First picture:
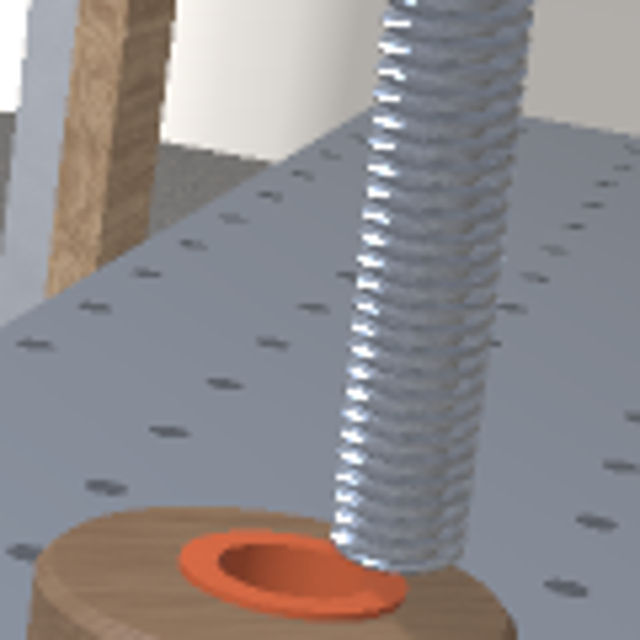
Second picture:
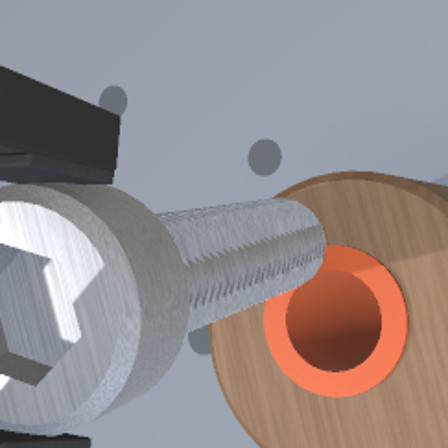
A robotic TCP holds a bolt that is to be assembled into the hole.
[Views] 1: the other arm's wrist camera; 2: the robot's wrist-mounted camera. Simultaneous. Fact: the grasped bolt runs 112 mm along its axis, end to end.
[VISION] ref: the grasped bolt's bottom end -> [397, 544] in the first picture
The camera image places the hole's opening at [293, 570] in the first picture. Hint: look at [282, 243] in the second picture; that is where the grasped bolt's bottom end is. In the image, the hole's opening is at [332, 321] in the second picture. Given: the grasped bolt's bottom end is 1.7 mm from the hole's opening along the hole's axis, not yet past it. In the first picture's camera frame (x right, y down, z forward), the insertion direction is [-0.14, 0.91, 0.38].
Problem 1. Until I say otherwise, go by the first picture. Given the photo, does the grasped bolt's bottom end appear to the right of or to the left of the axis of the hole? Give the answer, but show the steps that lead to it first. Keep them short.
Leading end at [397, 544], hole at [293, 570]
Gap along the axis ≈ 1.7 mm
Pushed straight in, it lands at [395, 555]
Its miss has a component of 98.4 px right
Scale that way ≈ 7.09 px/mm
Offset = 98.4 / 7.09 = 13.9 mm
Answer: Right

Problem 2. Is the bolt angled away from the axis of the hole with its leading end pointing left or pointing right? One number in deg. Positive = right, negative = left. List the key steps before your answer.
Leading end at [397, 544]
50 mm back along its center line: [435, 211]
If it were straight, that would be at [459, 198]
The difference has a component of 22.3 px left
At about 7.46 px/mm, that's 22.3 / 7.46 = 3.0 mm
Its back end leans asin(3.0 / 50) = 3° that way, so its leading end points right
Answer: 3

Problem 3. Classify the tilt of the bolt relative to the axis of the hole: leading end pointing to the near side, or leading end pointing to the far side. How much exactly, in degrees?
Far side, 9°

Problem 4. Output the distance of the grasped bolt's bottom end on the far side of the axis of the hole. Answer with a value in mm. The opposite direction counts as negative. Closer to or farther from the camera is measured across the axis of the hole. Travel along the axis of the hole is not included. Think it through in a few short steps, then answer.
The first picture: leading end at [397, 544], hole at [293, 570]
The second picture: leading end at [282, 243], hole at [332, 321]
Let g be the gap along the axis, d the offset away from the first picture's camera, and s the offset to the right in the first picture
s ≈ 13.9 mm
In the first picture it looks 6.0 mm out along the axis: 0.95 g + 0.32 d - 0.01 s = 6.0
In the second picture it looks 8.4 mm out along the axis: 0.38 g + 0.87 d - 0.31 s = 8.4
Solving: g = 1.8 mm, d = 13.8 mm
Answer: 13.8
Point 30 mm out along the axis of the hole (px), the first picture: [327, 361]
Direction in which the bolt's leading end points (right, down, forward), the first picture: [-0.06, 0.85, 0.53]
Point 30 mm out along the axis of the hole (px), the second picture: [270, 328]
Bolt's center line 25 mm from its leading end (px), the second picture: [245, 252]
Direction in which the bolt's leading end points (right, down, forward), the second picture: [0.41, -0.09, 0.91]
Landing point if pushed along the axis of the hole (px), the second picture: [285, 243]
